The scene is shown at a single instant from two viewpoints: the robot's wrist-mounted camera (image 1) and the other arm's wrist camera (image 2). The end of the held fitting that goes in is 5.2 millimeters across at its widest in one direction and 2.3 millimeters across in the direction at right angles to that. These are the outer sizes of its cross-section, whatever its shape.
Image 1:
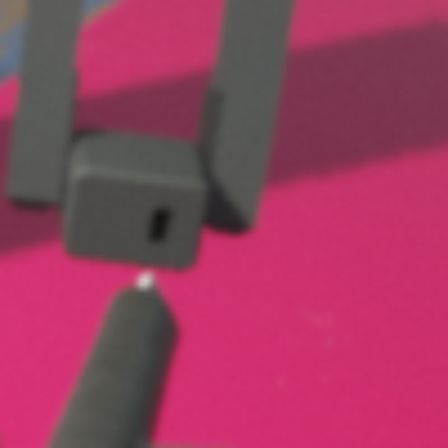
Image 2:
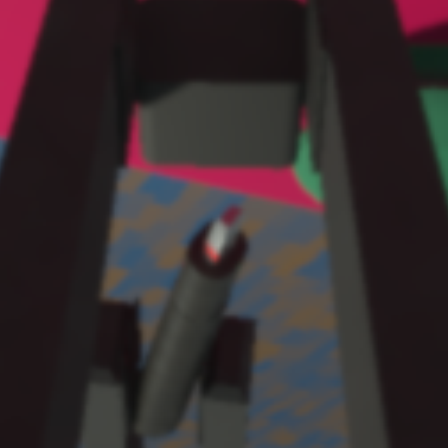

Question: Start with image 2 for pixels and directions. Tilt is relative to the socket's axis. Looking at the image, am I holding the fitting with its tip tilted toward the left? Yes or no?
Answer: No
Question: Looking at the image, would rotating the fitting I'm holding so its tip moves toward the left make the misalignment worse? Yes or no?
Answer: No
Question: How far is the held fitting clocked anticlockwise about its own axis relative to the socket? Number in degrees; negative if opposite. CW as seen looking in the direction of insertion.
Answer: 35.2
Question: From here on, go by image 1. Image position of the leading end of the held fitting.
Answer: (154,290)
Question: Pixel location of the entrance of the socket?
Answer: (160,226)
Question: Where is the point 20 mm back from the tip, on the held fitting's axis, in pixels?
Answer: (128,369)
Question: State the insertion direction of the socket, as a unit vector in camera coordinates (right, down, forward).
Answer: [0.01, -0.54, 0.84]
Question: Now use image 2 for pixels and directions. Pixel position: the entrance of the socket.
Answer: (246,125)
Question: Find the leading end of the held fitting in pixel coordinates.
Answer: (230,215)
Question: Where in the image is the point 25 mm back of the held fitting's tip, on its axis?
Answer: (197,302)
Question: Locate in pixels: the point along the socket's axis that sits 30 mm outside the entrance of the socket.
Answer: (240,254)
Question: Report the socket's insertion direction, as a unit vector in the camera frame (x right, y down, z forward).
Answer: [-0.01, -0.71, -0.71]
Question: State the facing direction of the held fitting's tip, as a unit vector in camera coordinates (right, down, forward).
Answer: [0.17, -0.69, -0.70]
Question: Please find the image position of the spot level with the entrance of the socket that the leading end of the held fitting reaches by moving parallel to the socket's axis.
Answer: (233,125)
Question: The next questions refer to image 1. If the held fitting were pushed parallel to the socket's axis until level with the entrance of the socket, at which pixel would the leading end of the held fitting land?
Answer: (148,224)
